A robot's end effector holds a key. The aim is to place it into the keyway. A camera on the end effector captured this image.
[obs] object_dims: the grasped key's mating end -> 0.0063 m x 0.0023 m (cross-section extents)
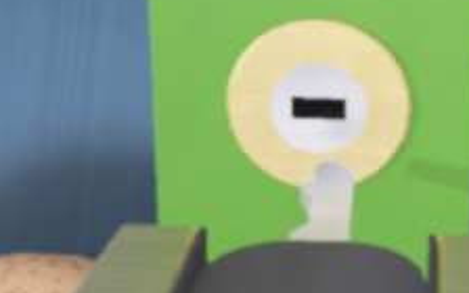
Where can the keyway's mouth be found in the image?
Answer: (318, 108)
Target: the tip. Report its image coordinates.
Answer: (329, 169)
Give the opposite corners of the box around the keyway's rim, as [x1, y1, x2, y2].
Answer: [291, 96, 346, 120]
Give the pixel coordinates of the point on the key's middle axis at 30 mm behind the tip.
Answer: (313, 284)
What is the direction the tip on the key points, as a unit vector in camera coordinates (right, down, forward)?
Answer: [-0.10, -0.36, 0.93]
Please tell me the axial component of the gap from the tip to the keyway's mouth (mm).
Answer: 6.6 mm
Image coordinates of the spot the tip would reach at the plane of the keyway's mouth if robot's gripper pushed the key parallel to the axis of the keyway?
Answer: (333, 149)
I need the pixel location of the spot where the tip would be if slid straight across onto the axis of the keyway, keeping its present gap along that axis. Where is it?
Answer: (314, 126)
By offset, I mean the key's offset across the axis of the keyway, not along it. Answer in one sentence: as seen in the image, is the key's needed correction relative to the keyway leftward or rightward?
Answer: Its needed correction is leftward.
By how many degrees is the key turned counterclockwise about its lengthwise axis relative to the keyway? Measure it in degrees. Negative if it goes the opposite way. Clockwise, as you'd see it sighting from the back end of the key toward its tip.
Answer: 0
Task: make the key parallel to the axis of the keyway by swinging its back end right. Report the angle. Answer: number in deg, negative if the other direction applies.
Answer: -1
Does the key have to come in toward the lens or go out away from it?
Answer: in
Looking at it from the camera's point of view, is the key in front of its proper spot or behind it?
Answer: behind
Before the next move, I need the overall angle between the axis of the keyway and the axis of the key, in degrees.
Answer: 1 deg
